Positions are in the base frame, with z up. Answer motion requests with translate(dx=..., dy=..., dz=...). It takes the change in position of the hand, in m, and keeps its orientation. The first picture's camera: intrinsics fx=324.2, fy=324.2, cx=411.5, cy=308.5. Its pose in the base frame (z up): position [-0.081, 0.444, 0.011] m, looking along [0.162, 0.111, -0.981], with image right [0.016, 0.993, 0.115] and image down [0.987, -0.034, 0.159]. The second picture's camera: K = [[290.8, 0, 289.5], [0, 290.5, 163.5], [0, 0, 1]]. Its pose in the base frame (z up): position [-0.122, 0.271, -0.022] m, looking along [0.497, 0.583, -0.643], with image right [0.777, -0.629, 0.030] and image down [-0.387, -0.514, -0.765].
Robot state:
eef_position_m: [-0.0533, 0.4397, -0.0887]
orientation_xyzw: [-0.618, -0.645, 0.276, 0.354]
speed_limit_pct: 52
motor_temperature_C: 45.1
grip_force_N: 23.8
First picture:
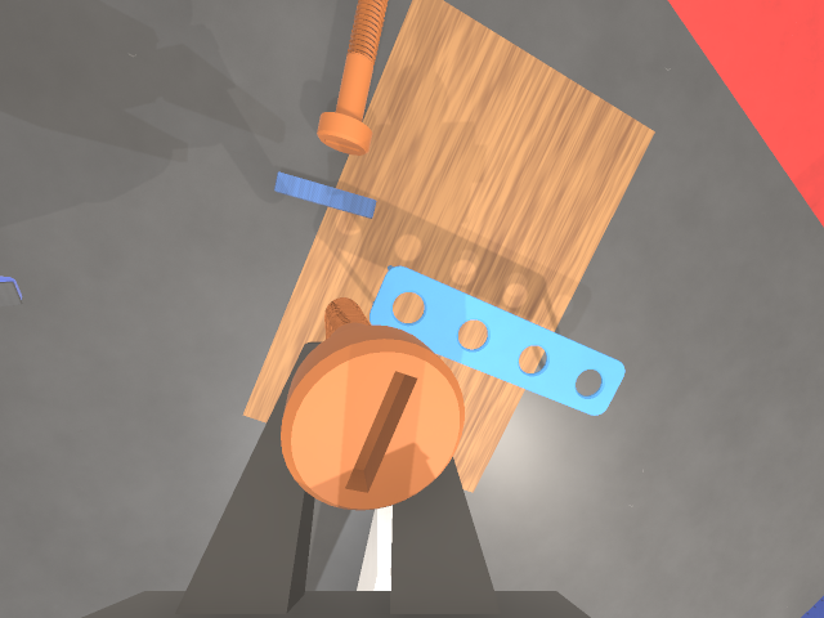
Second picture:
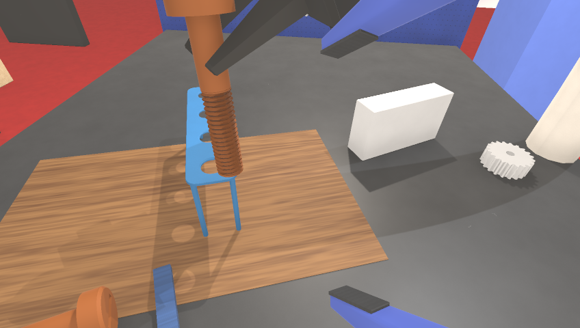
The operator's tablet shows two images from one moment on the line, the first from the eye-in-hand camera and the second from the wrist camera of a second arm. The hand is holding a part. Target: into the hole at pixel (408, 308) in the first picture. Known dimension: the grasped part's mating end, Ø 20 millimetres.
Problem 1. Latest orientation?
[-0.618, -0.645, 0.276, 0.354]

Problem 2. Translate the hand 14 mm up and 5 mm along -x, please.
translate(dx=-0.0050, dy=0.0000, dz=0.0140)

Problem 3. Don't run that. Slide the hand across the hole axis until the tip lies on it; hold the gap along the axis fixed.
translate(dx=0.0014, dy=0.0389, dz=0.0000)
